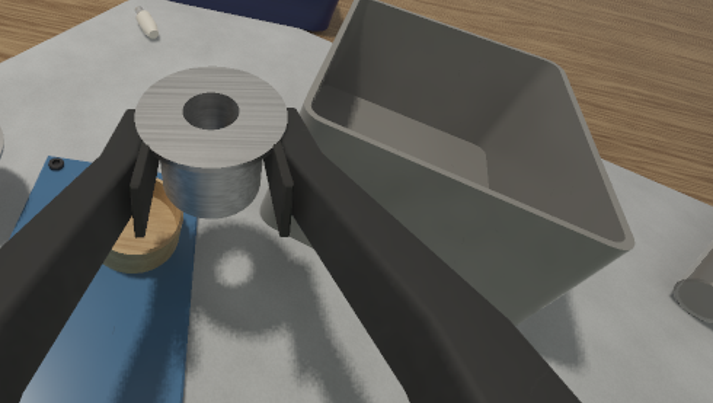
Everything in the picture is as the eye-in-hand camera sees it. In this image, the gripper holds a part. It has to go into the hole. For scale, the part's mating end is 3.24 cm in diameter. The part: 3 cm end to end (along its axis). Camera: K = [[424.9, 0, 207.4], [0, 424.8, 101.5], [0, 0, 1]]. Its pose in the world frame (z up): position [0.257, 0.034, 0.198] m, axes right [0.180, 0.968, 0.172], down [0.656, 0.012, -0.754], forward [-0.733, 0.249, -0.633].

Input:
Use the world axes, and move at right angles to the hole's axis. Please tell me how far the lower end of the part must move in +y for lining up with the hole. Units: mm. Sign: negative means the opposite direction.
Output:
-23
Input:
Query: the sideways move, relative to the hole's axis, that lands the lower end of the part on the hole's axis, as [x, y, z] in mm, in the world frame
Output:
[-6.8, -22.5, 0.0]
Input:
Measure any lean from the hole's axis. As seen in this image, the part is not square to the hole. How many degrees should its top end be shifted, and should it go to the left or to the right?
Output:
11 degrees, to the right
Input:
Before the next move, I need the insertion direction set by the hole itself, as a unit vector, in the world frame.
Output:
[0.00, 0.00, -1.00]
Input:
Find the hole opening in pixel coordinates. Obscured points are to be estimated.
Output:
(136, 210)
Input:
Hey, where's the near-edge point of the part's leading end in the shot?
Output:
(207, 218)
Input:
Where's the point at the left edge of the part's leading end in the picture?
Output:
(163, 174)
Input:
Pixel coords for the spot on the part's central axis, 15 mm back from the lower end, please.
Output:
(211, 145)
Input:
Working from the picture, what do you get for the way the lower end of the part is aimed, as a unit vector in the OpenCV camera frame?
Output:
[0.01, 0.77, 0.64]
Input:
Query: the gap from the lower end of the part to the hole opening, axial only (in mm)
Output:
26
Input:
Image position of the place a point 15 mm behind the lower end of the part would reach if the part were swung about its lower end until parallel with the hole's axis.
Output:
(220, 146)
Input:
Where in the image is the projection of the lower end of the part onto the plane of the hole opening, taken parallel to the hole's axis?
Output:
(198, 223)
